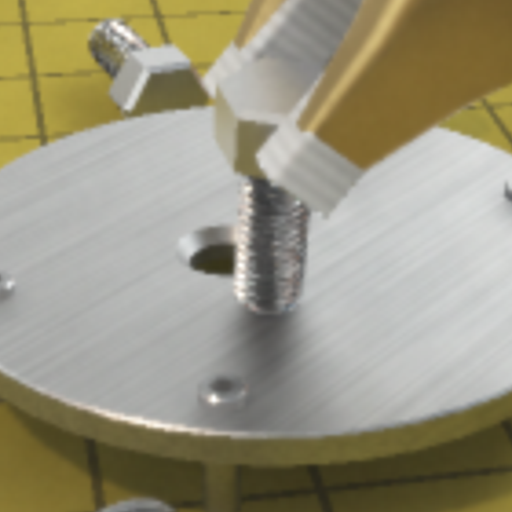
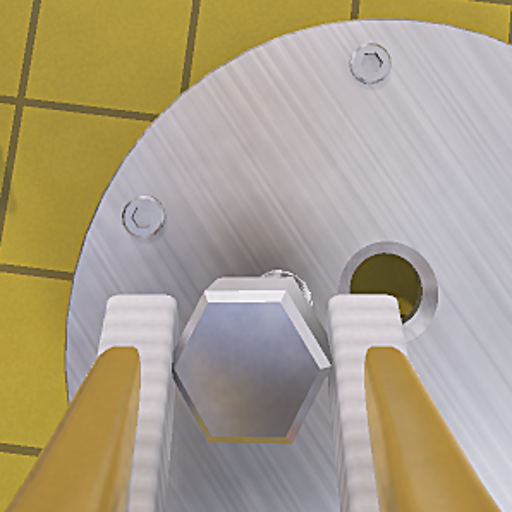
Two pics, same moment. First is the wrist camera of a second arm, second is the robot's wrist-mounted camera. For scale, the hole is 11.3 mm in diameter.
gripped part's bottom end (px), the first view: (268,292)
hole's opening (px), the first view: (227,249)
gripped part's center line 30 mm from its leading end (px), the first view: (281,111)
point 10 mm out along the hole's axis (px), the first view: (227,189)
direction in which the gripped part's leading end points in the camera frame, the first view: [-0.08, 0.86, 0.51]
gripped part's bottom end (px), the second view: (280,303)
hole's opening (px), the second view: (388,292)
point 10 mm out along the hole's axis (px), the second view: (401,305)
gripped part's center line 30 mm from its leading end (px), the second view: (251,358)
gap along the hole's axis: 2 mm
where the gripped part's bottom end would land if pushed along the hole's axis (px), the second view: (279,300)
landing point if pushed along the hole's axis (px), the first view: (268,303)
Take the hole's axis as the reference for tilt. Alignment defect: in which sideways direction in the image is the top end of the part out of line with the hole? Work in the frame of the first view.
Right
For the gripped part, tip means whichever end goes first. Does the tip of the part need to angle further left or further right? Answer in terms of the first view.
Further right
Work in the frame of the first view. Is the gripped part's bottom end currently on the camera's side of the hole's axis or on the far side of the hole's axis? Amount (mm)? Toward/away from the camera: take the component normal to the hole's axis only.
camera's side, 16 mm
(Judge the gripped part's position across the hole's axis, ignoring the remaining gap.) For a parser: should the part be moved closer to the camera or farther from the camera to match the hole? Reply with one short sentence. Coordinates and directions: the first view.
It should be moved farther from the camera.
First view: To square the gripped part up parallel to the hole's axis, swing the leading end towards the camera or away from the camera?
towards
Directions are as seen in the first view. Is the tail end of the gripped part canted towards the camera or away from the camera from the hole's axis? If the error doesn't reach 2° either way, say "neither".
towards
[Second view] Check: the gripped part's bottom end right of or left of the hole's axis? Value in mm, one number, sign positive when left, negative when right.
17
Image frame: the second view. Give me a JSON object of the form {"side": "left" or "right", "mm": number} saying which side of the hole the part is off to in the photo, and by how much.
{"side": "left", "mm": 17}
